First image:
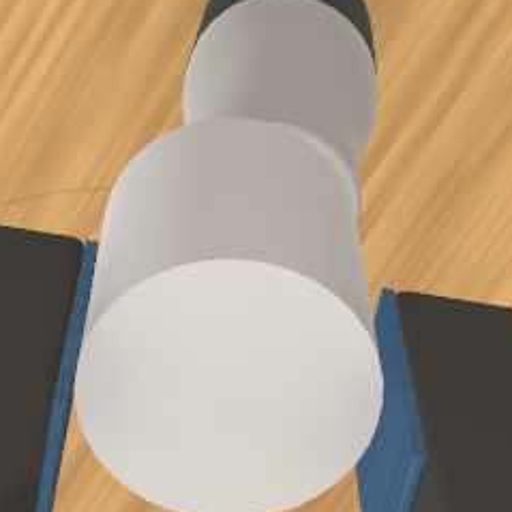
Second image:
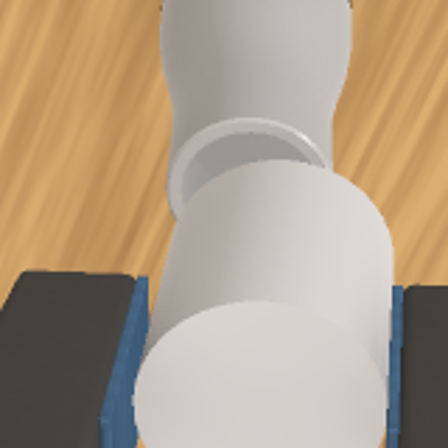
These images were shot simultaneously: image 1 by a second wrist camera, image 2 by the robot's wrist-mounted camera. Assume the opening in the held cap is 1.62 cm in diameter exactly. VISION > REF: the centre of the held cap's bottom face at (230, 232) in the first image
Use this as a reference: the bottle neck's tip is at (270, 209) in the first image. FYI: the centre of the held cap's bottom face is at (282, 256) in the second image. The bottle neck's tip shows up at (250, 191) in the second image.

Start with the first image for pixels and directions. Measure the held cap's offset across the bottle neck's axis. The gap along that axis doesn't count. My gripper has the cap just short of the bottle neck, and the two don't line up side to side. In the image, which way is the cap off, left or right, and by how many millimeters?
Left, 3 mm
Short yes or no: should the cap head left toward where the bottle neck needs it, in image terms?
No
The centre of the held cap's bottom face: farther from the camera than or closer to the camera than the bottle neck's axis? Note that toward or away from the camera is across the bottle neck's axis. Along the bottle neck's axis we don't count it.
closer
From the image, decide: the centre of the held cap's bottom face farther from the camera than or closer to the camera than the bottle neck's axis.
closer
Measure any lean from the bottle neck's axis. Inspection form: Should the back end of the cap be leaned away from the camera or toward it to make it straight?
The back end should be leaned 3° toward the camera.
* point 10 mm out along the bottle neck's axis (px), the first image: (265, 256)
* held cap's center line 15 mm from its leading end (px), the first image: (229, 327)
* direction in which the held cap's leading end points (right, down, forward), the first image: [-0.02, -0.43, 0.90]
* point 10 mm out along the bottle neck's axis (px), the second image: (247, 250)
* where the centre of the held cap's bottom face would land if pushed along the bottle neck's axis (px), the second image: (283, 201)
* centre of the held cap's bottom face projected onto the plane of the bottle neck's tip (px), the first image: (236, 190)
